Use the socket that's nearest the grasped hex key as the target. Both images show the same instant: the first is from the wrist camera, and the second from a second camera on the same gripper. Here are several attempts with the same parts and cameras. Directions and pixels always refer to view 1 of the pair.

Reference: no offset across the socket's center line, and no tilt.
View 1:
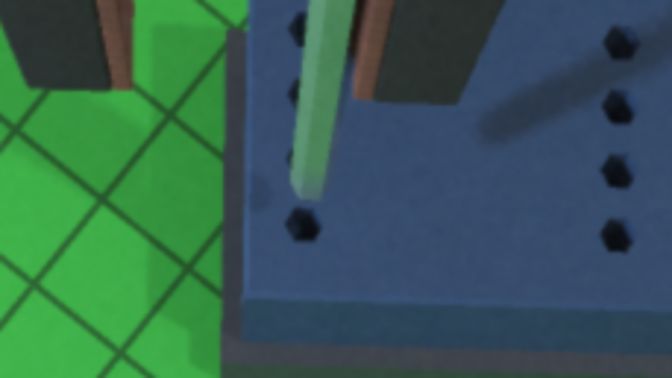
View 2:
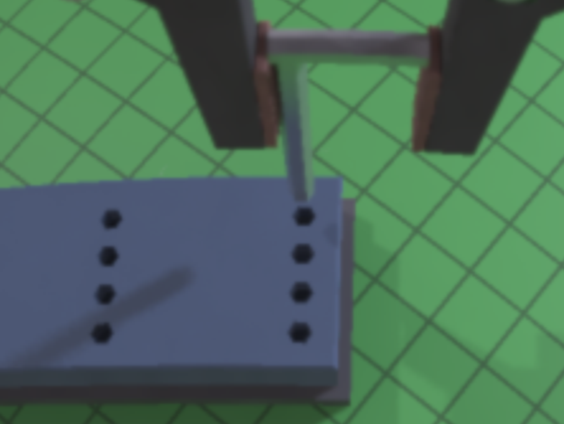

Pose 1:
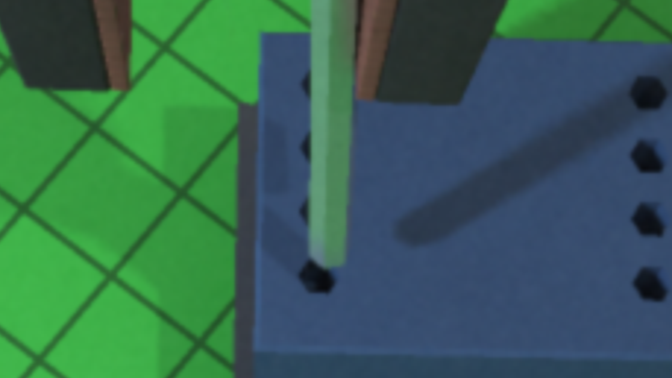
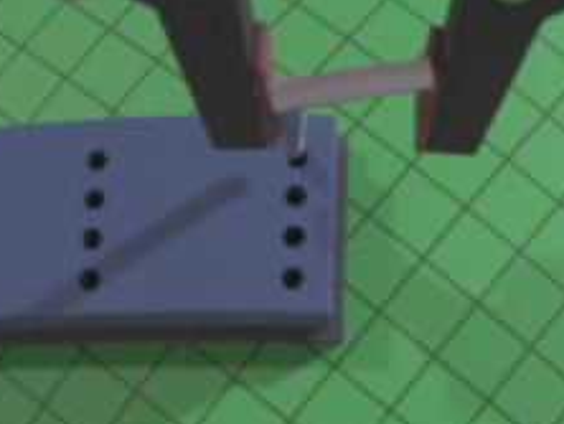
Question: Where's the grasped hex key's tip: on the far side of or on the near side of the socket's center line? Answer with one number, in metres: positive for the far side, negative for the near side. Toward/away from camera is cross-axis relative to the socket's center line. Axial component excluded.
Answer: +0.0002
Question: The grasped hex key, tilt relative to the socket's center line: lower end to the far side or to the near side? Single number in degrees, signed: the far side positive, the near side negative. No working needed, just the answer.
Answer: -10
